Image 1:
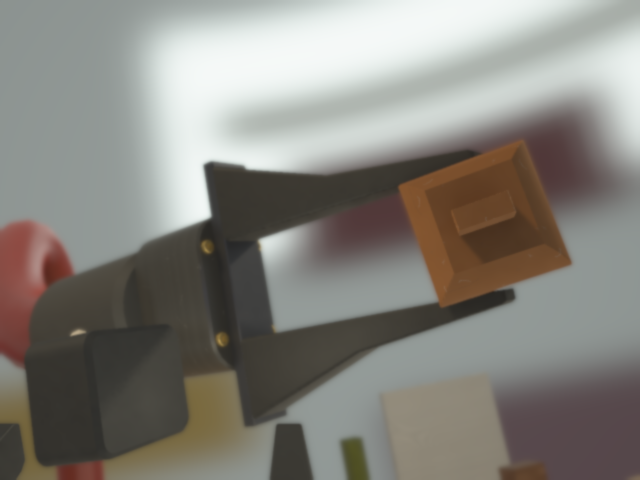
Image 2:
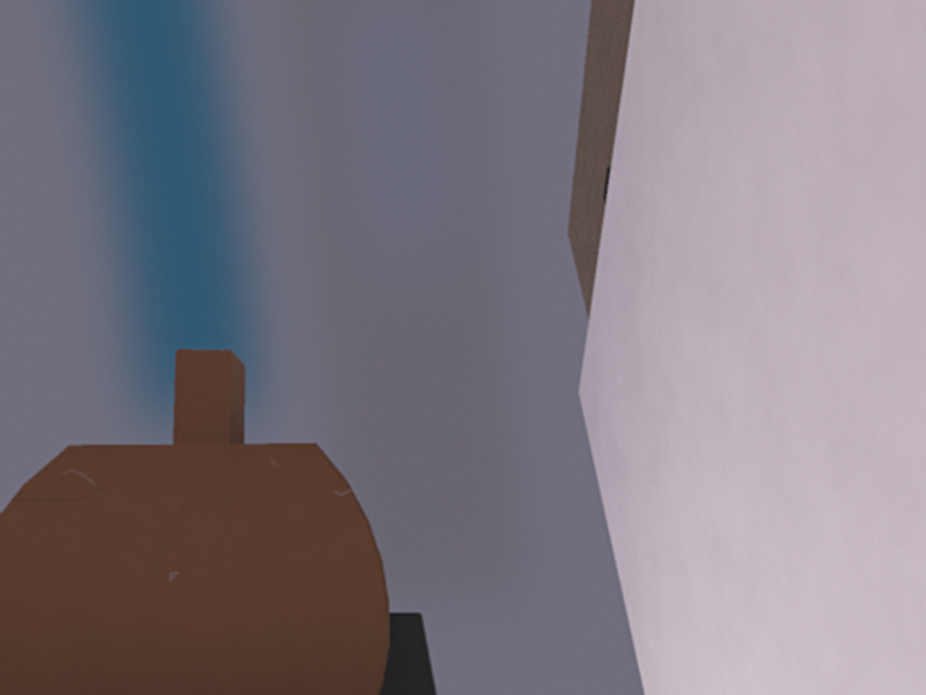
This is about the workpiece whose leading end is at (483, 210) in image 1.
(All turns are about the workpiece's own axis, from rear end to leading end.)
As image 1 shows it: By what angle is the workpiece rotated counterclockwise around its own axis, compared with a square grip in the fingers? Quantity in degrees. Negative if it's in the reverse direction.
8
